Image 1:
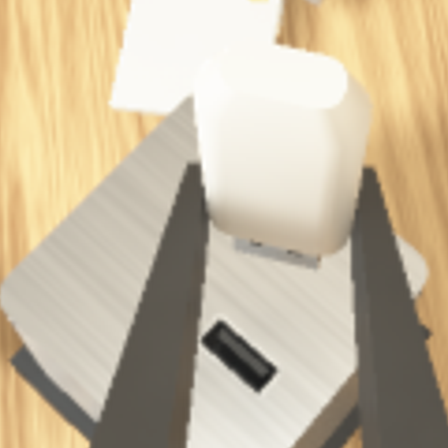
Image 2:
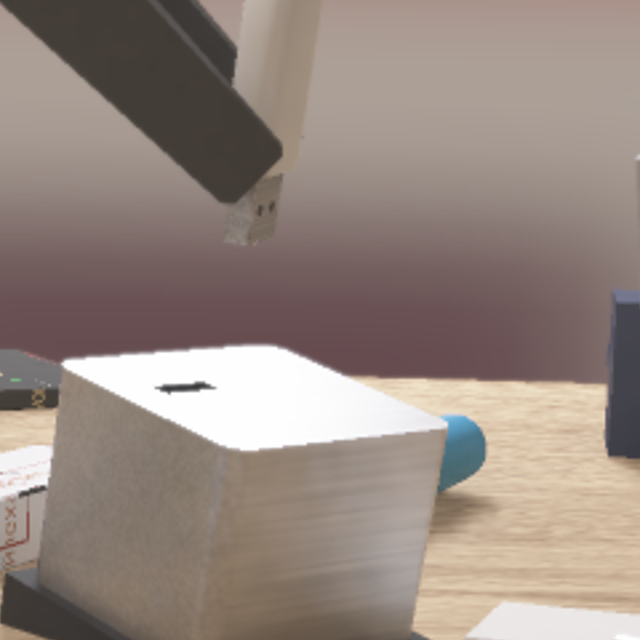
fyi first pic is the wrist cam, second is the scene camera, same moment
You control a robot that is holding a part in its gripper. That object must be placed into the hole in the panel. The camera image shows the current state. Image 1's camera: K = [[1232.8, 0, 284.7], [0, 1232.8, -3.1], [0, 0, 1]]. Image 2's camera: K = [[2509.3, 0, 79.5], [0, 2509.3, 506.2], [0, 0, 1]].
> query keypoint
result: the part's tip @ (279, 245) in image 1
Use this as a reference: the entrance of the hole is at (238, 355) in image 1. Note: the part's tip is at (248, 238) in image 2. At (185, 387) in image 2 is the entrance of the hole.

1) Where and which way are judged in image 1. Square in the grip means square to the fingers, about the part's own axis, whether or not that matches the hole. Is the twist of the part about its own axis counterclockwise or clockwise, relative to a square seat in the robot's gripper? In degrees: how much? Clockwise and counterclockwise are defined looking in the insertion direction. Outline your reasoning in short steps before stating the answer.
Across its tip, its midline runs from (237, 235) to (321, 255)
Square in the fingers, that would run from (235, 244) to (322, 246)
So it's rolled about 12° clockwise
Final answer: Clockwise, 12 deg
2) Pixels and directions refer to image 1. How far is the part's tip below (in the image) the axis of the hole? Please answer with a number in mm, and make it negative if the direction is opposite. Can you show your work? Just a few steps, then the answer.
Tip at (279, 245), hole at (238, 355)
Gap along the axis ≈ 29.3 mm
Pushed straight in, it lands at (277, 305)
Its miss has a component of 50.3 px up in the image
Scale that way ≈ 6.39 px/mm
Offset = 50.3 / 6.39 = 7.9 mm
Final answer: -7.9
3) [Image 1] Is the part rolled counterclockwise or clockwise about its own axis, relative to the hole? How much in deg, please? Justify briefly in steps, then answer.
Across its tip, its midline runs from (237, 235) to (321, 255)
Matched to the hole, that would run from (246, 218) to (312, 273)
So it's rolled about 27° counterclockwise
Final answer: Counterclockwise, 27 deg
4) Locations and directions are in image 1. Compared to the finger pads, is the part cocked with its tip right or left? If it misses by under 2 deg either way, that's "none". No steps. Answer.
none
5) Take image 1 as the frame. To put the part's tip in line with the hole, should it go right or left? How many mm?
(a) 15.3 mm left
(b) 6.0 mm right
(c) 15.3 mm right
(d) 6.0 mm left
d
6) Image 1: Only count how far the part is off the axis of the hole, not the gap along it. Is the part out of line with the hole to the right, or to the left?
right
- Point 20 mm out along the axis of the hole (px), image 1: (235, 320)
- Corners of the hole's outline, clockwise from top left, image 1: (219, 317), (279, 370), (258, 395), (198, 341)
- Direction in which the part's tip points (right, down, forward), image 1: [-0.01, 0.50, 0.87]
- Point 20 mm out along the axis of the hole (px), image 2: (201, 277)
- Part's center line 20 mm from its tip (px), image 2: (266, 121)
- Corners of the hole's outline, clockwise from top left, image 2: (148, 386), (204, 381), (222, 389), (166, 394)
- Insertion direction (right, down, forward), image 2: [-0.12, 0.94, 0.32]
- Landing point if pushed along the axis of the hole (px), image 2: (223, 404)
